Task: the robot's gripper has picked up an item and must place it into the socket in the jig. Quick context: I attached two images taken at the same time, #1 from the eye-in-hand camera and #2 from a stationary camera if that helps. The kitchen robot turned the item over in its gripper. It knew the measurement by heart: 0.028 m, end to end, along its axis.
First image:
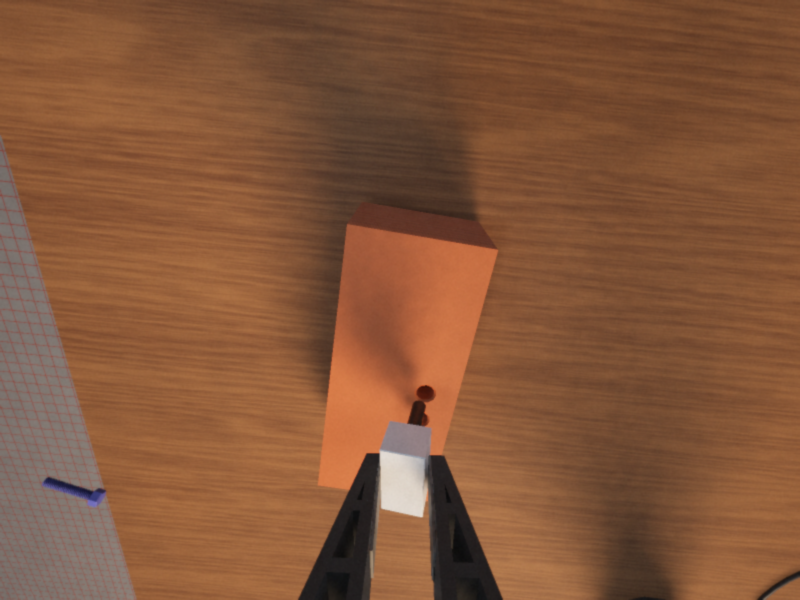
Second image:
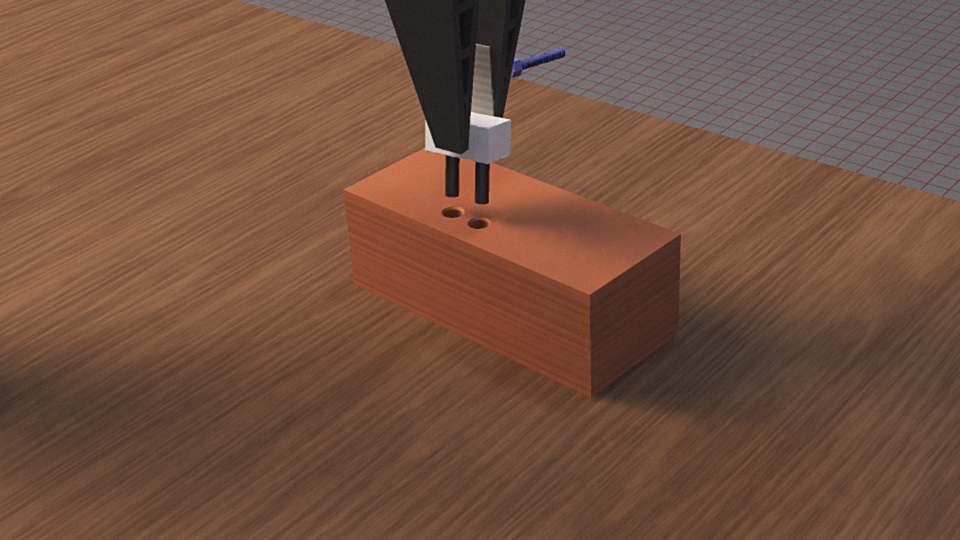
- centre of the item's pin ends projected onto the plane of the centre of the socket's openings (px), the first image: (418, 406)
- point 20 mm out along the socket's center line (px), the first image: (423, 447)
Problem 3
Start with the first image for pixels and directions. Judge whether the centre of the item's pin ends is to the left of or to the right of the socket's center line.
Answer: left
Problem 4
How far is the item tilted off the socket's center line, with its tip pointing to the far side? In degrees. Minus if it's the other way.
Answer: -2
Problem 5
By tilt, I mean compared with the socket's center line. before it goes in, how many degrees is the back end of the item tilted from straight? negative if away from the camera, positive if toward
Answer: -2°
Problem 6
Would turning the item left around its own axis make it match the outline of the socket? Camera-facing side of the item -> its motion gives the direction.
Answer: no
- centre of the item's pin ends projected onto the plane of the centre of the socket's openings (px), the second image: (467, 215)
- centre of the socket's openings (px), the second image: (465, 217)
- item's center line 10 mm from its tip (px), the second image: (467, 169)
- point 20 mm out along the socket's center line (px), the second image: (462, 164)
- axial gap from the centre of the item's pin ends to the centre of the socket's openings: 6 mm
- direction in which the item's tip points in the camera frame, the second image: [-0.02, 0.94, 0.35]
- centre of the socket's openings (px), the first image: (422, 406)
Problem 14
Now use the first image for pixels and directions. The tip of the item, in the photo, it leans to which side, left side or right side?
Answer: right
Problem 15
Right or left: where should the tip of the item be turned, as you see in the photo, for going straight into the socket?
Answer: left
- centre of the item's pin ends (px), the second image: (466, 198)
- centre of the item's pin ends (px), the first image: (418, 418)
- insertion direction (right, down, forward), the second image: [0.05, 0.85, 0.52]
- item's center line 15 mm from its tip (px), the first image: (410, 451)
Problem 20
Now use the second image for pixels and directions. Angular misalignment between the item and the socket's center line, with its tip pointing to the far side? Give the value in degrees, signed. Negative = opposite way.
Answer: -11
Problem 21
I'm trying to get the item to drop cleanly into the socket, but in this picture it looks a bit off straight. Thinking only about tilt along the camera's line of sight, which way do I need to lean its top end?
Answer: Toward the camera
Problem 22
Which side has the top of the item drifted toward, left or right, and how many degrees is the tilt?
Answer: Right, 4°
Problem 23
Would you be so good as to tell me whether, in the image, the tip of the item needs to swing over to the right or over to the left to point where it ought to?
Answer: It needs to swing 4° over to the right.
